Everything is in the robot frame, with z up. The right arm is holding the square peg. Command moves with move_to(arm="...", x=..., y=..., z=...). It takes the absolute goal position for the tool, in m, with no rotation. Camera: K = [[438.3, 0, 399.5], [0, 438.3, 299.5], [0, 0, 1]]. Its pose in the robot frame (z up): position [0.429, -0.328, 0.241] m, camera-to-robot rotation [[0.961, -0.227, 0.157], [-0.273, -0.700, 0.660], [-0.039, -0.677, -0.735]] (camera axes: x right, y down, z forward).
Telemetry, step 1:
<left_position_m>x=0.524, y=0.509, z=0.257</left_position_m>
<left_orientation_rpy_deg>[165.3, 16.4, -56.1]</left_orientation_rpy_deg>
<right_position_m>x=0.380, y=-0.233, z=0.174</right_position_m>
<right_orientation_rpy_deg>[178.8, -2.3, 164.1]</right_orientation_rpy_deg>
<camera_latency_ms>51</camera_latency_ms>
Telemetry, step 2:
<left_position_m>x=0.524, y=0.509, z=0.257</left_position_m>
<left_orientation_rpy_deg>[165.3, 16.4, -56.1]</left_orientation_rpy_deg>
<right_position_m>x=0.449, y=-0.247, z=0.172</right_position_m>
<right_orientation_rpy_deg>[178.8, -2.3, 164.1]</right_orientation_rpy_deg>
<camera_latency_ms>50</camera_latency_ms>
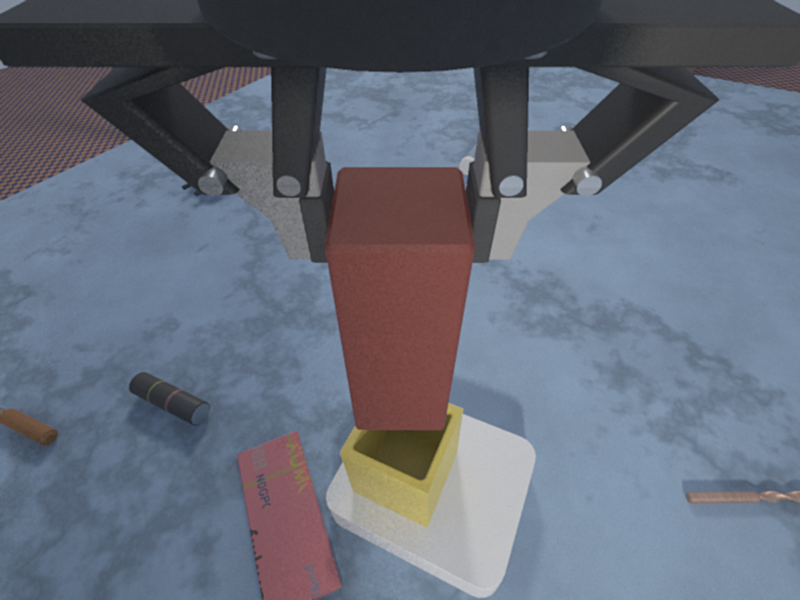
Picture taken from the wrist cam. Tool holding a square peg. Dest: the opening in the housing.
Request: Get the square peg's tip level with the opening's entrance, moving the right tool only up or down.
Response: move_to(arm="right", x=0.449, y=-0.247, z=0.146)
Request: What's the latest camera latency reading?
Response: 50 ms
